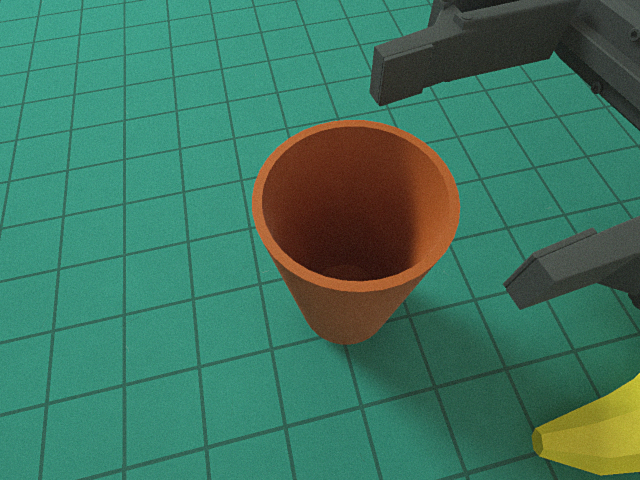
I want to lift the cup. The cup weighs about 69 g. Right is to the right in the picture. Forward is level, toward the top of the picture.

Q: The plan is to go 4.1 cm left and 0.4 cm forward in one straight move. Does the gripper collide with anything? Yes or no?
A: Yes
